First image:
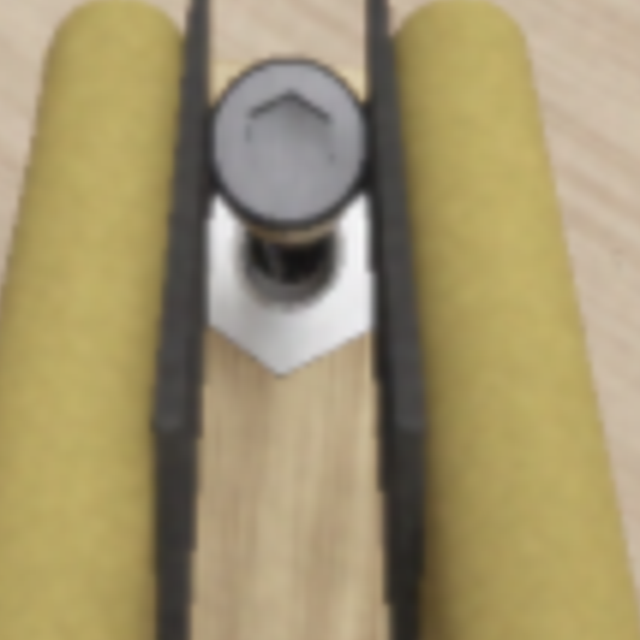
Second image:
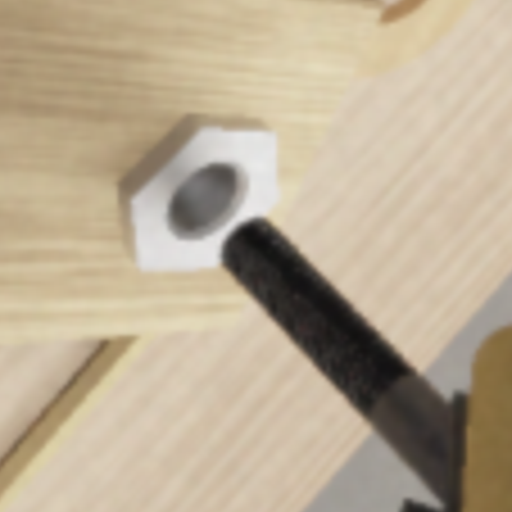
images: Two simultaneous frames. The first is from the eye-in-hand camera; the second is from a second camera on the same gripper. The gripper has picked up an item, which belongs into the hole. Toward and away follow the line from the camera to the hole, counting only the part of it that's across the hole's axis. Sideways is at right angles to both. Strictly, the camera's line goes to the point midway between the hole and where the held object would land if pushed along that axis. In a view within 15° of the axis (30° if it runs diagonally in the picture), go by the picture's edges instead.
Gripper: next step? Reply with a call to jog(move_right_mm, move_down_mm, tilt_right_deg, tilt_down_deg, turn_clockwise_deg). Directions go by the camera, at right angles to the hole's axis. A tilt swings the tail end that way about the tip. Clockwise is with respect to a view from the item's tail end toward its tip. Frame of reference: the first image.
jog(0.0, -0.3, 0, 0, 0)
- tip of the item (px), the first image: (288, 242)
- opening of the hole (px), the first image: (288, 249)
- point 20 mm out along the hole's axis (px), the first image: (288, 211)
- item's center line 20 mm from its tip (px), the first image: (288, 202)
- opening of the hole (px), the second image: (208, 200)
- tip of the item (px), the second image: (245, 241)
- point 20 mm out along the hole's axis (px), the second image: (333, 330)
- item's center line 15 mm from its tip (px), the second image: (342, 343)
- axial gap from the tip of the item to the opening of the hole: 0.007 m
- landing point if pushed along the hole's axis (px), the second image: (206, 201)
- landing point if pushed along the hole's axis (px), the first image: (288, 253)
